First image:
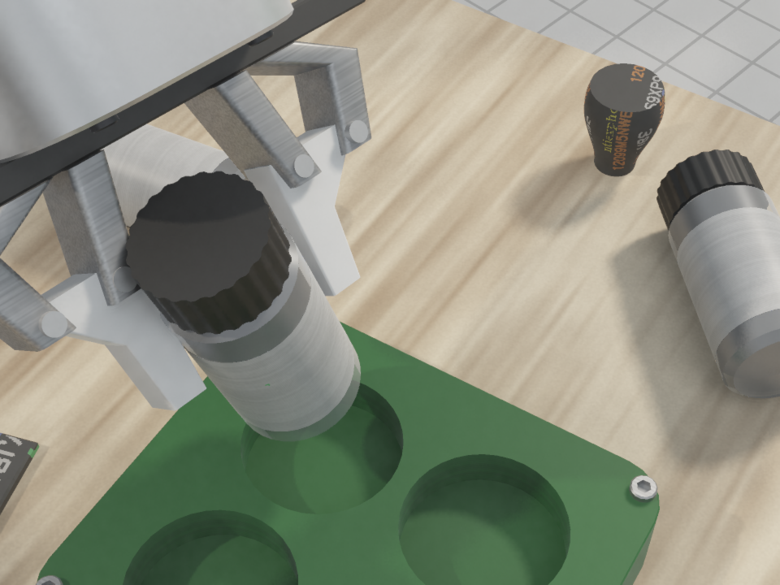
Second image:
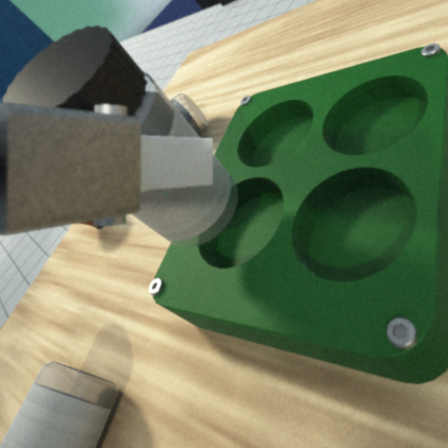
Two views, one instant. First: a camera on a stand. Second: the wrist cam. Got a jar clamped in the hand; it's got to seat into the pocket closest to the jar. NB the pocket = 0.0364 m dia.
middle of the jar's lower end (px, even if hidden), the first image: (299,384)
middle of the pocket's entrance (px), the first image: (322,442)
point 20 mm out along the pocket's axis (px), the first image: (316,390)
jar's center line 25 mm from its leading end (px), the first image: (263,331)
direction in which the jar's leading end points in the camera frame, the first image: [0.23, 0.48, 0.85]
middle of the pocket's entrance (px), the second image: (238,219)
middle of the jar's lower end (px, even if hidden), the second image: (200,207)
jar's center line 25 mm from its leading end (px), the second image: (157,166)
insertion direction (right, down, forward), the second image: [0.56, 0.63, 0.54]
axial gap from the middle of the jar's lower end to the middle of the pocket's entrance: 16.3 mm
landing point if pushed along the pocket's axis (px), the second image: (230,233)
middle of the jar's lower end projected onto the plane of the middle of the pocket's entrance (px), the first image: (305,426)
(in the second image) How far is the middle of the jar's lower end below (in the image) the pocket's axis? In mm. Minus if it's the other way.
5.6
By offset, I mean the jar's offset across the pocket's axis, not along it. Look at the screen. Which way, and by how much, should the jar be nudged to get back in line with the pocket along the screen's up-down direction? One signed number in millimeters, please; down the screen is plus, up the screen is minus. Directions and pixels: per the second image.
-5.6 mm
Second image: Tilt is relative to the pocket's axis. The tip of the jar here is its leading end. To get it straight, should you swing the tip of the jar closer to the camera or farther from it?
closer
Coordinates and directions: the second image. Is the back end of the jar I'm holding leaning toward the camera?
Yes.
